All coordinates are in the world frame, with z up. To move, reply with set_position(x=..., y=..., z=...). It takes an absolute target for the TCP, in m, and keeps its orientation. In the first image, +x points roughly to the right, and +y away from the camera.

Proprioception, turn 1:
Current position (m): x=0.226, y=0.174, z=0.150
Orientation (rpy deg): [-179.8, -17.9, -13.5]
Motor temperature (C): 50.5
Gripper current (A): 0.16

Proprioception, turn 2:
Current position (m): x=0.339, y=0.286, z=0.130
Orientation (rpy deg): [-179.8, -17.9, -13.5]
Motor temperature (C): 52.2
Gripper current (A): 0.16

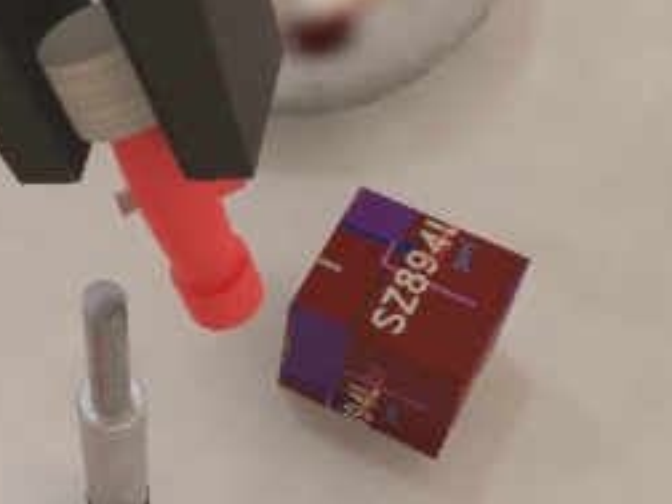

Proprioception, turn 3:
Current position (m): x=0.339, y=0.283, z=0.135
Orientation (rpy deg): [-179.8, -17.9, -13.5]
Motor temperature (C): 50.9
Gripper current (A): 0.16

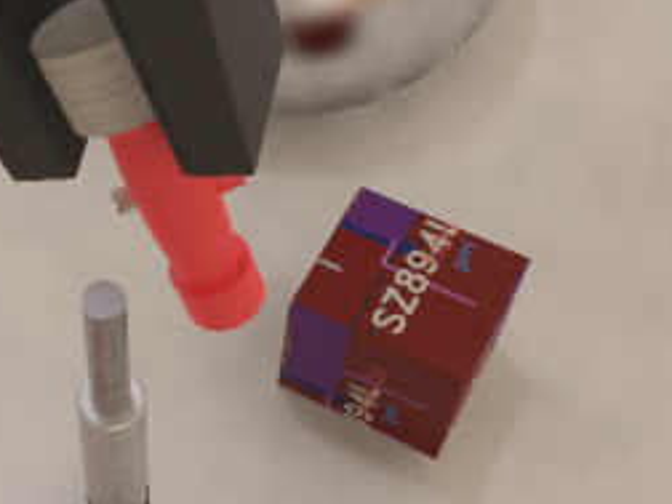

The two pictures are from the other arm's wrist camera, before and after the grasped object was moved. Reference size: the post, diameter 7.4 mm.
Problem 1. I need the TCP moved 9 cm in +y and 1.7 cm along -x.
set_position(x=0.322, y=0.373, z=0.135)
